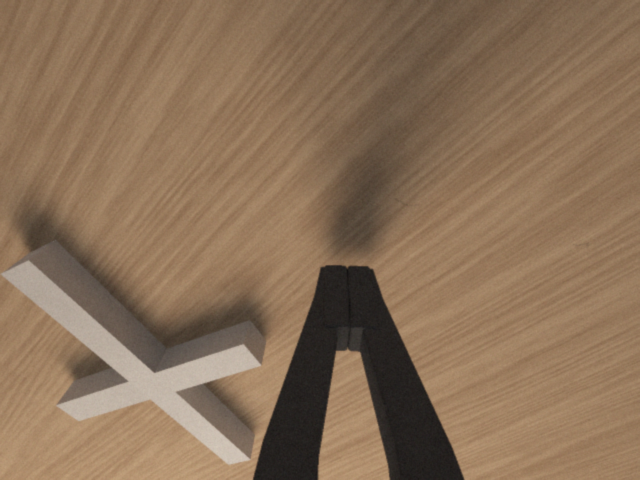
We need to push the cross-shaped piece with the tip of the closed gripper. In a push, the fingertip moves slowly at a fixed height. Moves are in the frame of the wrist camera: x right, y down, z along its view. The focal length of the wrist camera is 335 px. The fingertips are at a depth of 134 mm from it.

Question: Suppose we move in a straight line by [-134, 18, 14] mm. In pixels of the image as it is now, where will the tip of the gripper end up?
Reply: [41, 313]

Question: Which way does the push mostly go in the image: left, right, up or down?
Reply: left

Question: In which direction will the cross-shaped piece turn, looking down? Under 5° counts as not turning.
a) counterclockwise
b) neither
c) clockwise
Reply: a
